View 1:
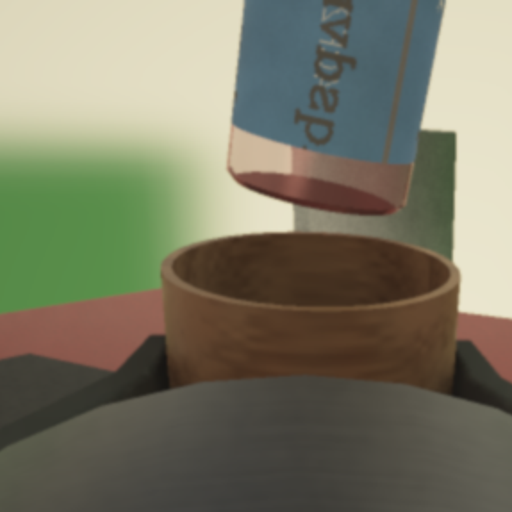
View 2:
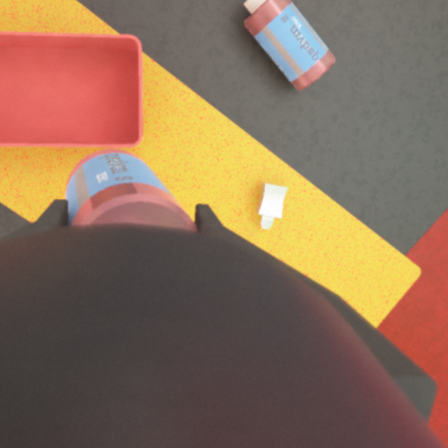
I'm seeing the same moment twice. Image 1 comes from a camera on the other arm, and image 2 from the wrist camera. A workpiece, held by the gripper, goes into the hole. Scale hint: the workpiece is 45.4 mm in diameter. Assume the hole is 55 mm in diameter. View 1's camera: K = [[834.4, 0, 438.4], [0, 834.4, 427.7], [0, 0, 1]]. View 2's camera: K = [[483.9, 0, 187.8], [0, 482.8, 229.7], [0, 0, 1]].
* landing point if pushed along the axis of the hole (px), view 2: (112, 191)
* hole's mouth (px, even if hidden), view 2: (112, 283)
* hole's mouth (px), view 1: (314, 265)
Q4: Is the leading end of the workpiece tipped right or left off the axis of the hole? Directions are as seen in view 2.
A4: left
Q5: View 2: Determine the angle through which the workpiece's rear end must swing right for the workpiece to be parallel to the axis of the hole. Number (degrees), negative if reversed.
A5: -9
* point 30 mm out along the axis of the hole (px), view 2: (109, 310)
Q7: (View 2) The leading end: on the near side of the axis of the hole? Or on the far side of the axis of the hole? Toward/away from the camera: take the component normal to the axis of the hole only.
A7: near side
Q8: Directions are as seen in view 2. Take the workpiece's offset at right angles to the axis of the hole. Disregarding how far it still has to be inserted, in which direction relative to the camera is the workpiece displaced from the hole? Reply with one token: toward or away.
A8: toward
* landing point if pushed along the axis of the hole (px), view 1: (316, 212)
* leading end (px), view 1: (316, 192)
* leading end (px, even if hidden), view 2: (112, 193)
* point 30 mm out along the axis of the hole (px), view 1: (314, 106)
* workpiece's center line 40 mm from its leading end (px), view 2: (121, 218)
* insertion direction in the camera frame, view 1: [-0.06, 0.90, 0.43]
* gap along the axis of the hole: 4.9 mm
